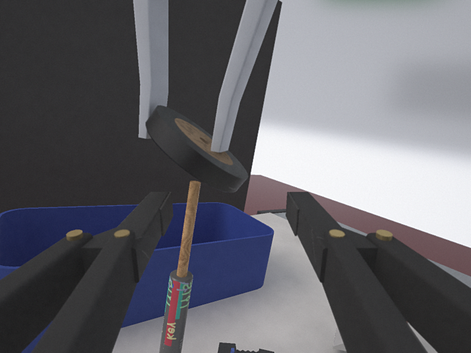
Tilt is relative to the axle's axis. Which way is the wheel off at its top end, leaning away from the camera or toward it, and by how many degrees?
Toward the camera, 9.2°
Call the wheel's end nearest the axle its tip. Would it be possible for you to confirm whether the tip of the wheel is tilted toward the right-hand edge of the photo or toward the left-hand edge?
It is tilted toward the left-hand edge.
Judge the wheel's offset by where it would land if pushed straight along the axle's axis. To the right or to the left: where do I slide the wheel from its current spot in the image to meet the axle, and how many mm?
To the right, 2.9 mm
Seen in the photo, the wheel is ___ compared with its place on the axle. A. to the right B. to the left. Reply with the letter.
B
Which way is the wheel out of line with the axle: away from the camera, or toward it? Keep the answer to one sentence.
It is out of line toward the camera.
